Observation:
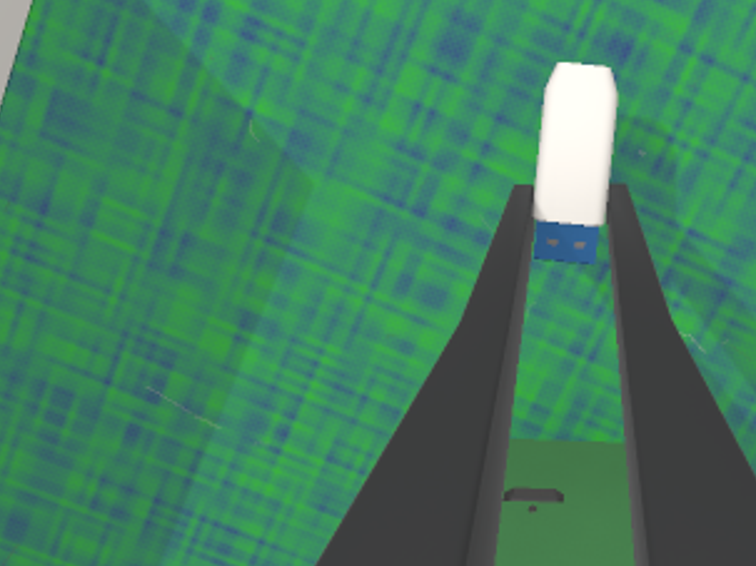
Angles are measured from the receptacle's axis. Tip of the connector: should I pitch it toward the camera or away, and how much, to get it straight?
Away, 9.8°
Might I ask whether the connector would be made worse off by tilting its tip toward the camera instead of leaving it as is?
Yes
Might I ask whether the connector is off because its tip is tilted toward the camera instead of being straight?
Yes
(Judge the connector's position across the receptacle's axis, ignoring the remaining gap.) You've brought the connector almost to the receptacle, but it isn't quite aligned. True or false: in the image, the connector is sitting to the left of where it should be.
False
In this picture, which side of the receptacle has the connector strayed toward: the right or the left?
It has strayed toward the right.
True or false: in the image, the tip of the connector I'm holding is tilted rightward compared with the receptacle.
False
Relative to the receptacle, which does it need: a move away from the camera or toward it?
toward
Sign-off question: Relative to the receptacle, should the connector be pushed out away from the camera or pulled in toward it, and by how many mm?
In toward the camera, 4.3 mm
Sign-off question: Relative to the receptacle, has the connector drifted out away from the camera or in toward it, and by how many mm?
Out away from the camera, 4.3 mm
